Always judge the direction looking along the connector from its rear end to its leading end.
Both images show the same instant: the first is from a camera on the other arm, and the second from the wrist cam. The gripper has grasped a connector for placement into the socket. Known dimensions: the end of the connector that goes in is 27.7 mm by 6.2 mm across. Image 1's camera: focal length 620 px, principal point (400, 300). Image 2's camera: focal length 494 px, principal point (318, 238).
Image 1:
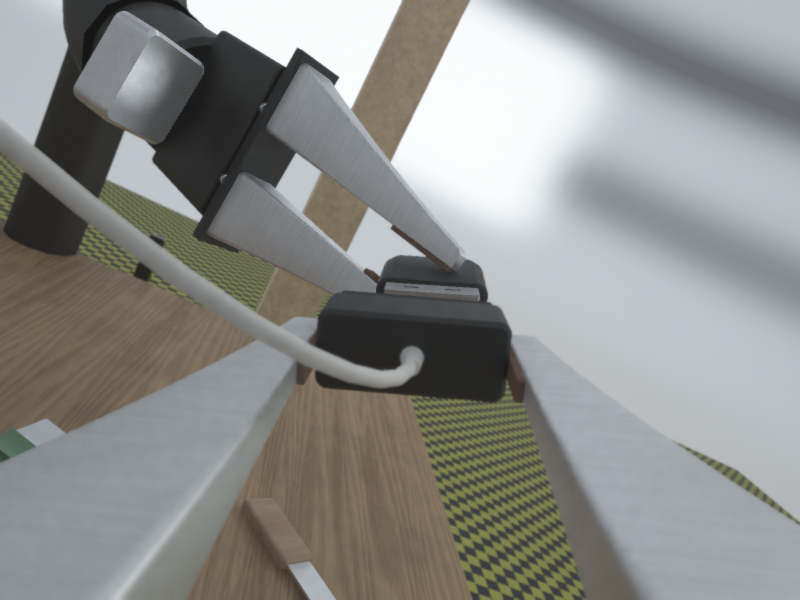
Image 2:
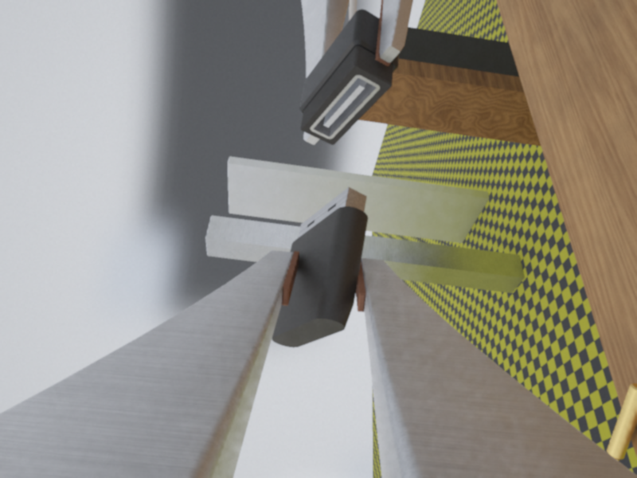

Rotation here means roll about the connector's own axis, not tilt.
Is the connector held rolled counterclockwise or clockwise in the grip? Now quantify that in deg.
clockwise, 29.2°
